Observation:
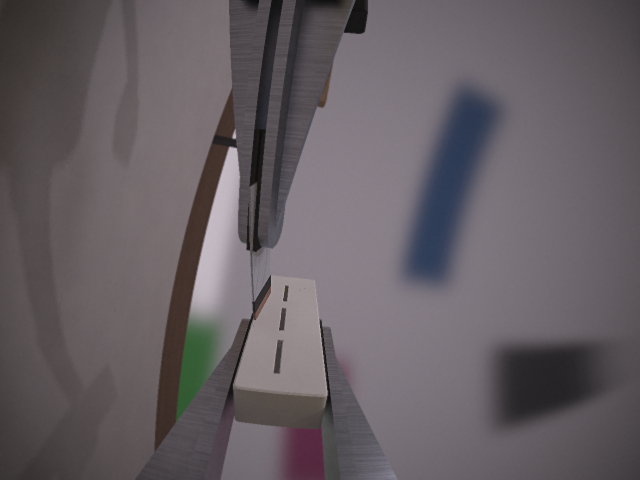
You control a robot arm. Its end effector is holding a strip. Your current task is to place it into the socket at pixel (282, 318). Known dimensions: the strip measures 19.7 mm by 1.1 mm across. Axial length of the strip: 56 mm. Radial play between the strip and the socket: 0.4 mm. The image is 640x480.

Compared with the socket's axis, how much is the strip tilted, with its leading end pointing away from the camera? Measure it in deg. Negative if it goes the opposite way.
15

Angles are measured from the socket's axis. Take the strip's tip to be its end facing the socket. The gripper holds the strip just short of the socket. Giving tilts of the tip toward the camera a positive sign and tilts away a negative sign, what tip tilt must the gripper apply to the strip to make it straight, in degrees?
+15°

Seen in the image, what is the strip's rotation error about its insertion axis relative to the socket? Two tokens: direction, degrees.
clockwise 13

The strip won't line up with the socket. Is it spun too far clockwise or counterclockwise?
It's spun 13° too far clockwise.

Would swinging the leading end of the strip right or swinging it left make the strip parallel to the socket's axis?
left

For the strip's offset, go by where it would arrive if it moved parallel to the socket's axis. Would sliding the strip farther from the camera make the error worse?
Yes

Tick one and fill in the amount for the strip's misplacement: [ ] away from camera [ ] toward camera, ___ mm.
Away from camera, 3.6 mm

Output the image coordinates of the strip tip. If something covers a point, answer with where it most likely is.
(262, 305)

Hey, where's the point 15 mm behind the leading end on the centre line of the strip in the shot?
(261, 277)

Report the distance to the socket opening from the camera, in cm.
13.1 cm

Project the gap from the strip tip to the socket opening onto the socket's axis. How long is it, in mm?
3.6 mm

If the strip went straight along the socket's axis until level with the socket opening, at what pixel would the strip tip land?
(262, 312)

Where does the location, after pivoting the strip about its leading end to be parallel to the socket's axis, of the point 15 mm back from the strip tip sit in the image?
(264, 273)
